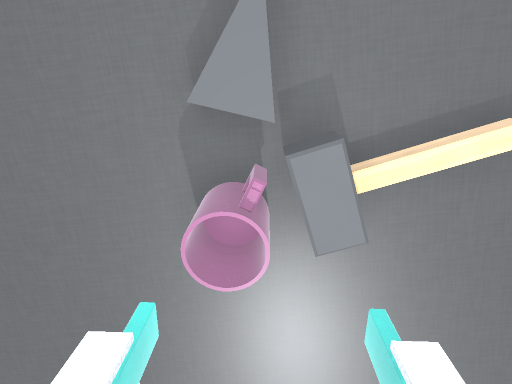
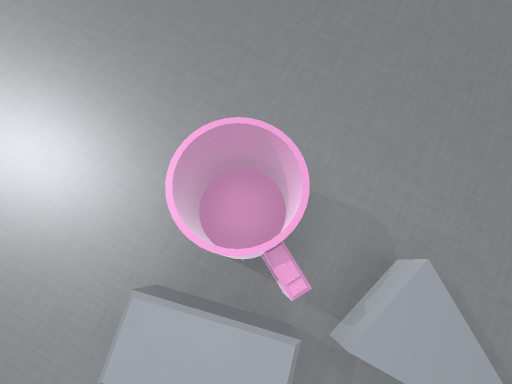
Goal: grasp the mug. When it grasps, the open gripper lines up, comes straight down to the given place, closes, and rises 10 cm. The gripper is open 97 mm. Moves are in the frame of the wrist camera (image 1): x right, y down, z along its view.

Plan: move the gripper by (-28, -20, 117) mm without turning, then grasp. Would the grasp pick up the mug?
Yes

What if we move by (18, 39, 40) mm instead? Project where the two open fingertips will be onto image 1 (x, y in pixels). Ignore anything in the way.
(208, 358) and (373, 363)

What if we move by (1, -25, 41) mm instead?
(179, 249) and (343, 253)

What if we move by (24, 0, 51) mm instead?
(221, 287) and (377, 291)

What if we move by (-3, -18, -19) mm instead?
(137, 294) and (376, 301)
